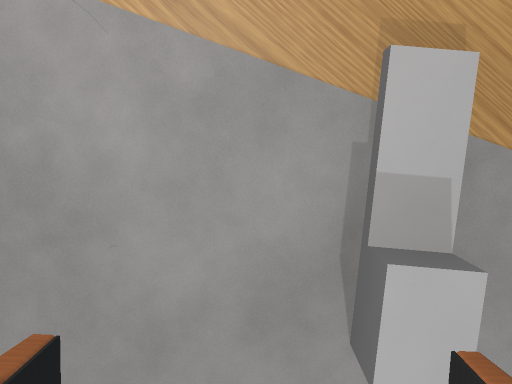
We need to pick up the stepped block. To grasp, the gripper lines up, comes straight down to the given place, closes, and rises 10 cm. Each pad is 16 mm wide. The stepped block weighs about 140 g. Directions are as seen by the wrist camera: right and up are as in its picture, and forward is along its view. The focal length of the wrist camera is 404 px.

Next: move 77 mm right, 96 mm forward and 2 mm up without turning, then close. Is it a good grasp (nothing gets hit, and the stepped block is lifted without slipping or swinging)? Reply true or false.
true

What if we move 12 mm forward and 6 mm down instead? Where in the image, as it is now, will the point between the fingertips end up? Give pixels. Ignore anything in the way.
(253, 374)

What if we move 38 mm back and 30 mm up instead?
(252, 287)

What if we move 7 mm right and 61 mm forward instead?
(271, 303)
